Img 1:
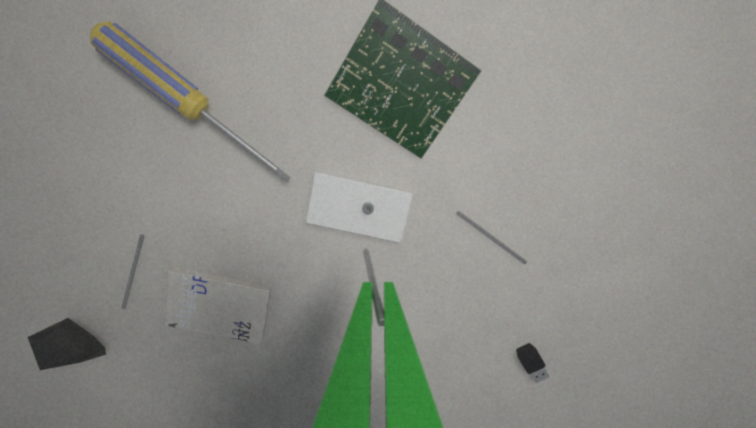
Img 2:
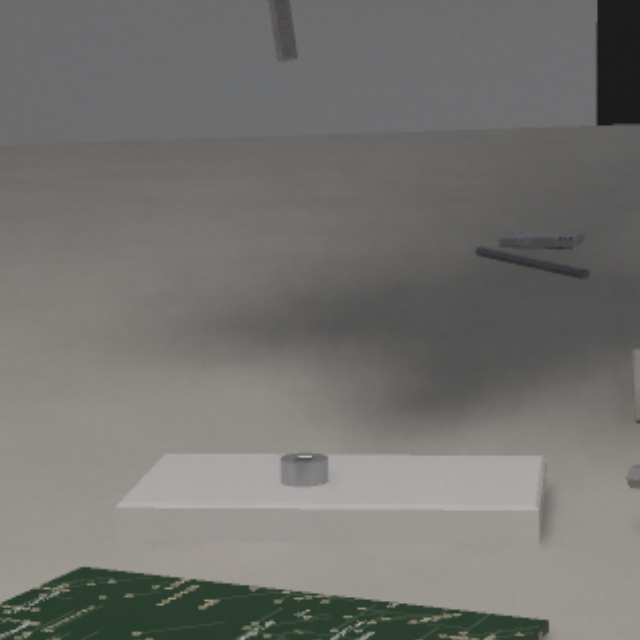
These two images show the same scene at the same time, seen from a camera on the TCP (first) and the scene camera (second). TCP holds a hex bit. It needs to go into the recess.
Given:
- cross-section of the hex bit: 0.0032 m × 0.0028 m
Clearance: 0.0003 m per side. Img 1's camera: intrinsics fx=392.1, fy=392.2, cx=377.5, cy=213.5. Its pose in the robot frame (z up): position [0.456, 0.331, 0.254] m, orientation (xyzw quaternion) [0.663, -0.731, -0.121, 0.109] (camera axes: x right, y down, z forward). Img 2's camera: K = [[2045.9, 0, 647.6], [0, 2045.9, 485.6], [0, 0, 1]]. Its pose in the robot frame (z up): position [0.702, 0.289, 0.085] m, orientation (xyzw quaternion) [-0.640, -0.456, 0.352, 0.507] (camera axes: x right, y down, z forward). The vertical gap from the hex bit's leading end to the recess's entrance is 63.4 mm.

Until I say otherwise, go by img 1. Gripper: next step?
Swing the hex bit's rear end 7° to the left, pivoting on its tip. Twist it 13° clockwise, as seen from its rear end. Move the hex bit 1 mm to the left and 1 mm nearer to the camera. Then slide it straight in.
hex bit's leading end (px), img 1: (366, 250)
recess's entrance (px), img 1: (367, 209)
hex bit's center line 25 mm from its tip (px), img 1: (371, 273)
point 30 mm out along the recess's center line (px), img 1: (366, 225)
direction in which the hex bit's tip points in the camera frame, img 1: [-0.12, -0.31, 0.94]
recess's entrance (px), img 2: (303, 458)
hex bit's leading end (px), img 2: (287, 60)
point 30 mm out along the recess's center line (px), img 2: (298, 274)
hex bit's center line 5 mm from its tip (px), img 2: (283, 28)
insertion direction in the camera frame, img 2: [-0.01, 0.97, 0.24]
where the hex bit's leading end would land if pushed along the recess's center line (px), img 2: (299, 456)
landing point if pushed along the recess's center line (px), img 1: (368, 211)
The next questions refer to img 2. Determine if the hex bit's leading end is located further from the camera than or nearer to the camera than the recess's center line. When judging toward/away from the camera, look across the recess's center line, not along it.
further
